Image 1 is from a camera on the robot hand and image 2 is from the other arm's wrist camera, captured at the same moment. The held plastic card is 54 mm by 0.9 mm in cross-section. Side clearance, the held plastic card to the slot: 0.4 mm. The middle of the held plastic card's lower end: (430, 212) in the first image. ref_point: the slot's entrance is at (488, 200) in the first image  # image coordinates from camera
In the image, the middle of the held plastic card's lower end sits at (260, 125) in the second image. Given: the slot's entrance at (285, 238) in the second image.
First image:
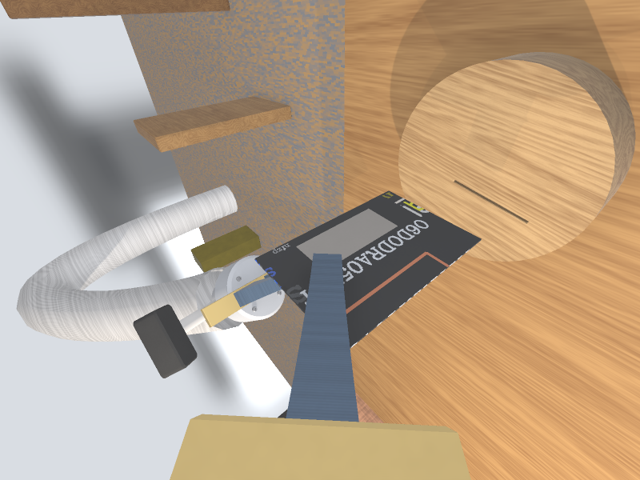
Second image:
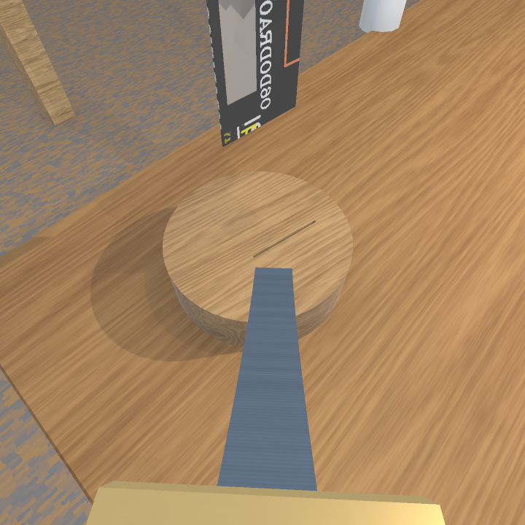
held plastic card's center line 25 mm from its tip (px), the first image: (398, 232)
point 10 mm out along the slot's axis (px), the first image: (480, 205)
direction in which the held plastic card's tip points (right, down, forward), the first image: [0.77, -0.42, 0.48]
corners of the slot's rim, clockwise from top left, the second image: (253, 255), (313, 220), (314, 222), (254, 256)
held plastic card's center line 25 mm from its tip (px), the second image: (260, 81)
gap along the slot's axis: 78.3 mm
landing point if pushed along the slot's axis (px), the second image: (261, 219)
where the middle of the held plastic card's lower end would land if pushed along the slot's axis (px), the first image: (502, 167)
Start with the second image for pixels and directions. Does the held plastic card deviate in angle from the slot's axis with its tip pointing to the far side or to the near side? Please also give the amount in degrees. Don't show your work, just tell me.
0°
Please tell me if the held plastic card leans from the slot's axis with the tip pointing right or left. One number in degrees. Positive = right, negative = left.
0
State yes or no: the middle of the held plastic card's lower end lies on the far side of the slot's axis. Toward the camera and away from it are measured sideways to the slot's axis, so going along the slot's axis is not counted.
yes
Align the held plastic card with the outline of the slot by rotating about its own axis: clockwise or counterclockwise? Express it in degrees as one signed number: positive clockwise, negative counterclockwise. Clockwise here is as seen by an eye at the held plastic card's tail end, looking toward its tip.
7
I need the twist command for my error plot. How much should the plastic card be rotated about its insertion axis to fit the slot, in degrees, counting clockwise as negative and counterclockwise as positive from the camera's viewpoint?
-7°
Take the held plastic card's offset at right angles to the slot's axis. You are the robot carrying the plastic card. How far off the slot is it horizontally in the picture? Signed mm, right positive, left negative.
-17.5 mm
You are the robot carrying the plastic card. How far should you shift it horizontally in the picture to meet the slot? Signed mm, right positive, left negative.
+17.5 mm
